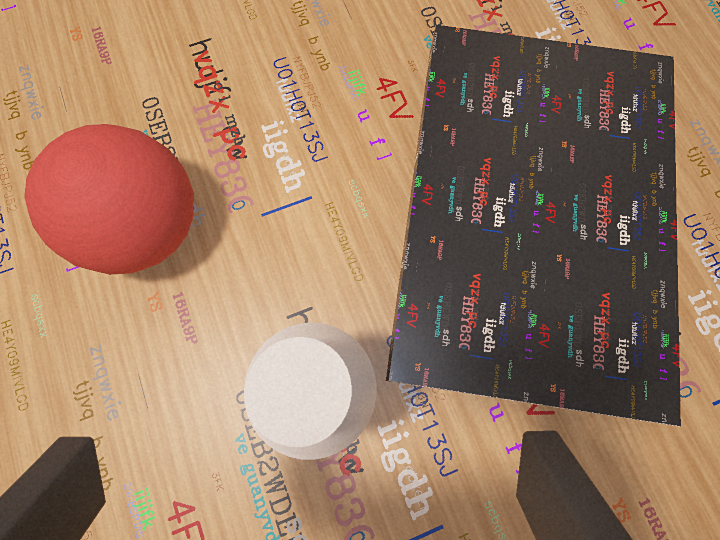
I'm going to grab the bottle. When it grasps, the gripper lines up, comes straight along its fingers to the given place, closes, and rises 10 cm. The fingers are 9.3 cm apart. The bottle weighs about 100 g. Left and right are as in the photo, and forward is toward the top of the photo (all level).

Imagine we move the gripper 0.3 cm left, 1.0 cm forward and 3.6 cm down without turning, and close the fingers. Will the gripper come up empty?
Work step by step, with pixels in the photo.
Open fingertips: (160, 410) and (462, 406)
Their height above the table: 8.7 cm
Way in: clear.
The fingers overlap it by 2.4 cm from their tips.
Width at the pads: 2.7 cm
Once gripped, the pads press on it head-on.
Weight: about 100 g
Center of mass: (317, 387)
The pads can hold that.
Answer: No.
